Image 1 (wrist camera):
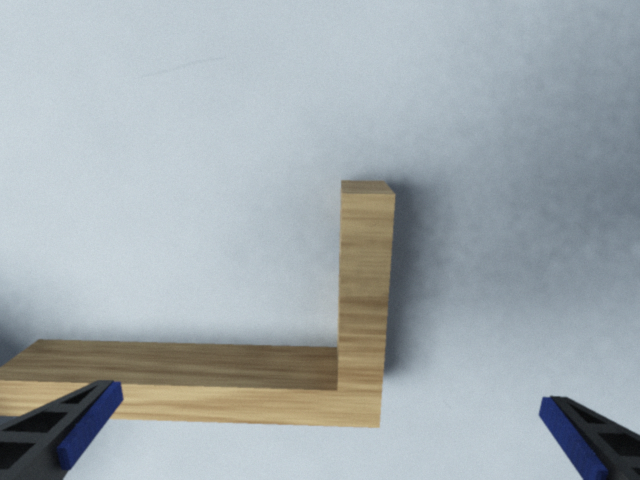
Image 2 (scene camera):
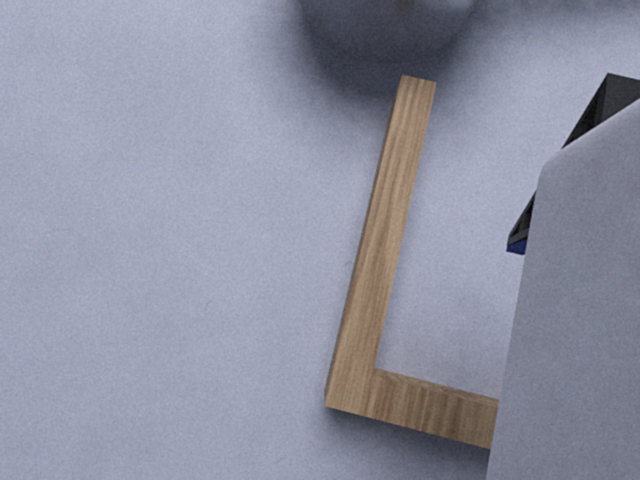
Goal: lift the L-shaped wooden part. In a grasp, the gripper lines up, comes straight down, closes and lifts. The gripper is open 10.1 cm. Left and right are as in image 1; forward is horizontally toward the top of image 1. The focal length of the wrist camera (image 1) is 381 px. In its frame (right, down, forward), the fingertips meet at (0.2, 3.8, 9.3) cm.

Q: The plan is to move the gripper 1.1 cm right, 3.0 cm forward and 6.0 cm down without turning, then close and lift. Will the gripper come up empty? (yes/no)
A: no

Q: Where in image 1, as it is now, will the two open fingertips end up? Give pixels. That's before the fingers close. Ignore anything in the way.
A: (224, 214) and (499, 220)

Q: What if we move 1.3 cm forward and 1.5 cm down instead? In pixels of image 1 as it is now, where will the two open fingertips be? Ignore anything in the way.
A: (144, 315) and (519, 326)

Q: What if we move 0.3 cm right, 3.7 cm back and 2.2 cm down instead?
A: (185, 439) and (494, 451)

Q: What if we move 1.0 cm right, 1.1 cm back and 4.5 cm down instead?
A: (219, 333) and (497, 341)

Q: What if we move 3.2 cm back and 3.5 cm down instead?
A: (188, 399) and (472, 409)

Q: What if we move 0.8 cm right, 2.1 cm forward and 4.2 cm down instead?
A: (202, 252) and (508, 260)
